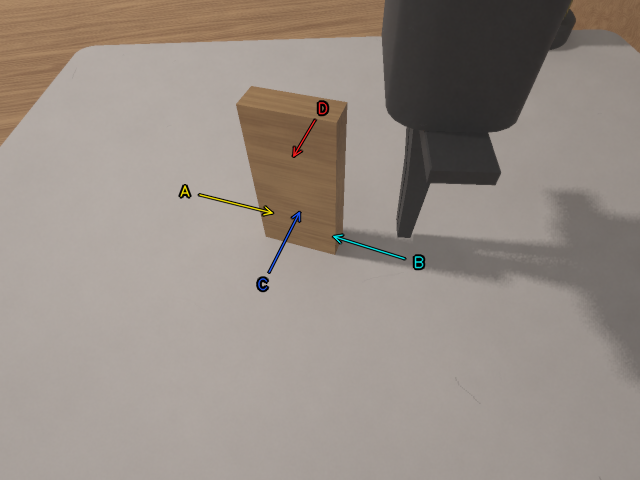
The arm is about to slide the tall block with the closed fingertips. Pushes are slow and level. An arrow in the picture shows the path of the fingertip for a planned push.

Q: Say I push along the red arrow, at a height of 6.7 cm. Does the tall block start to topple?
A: Yes.
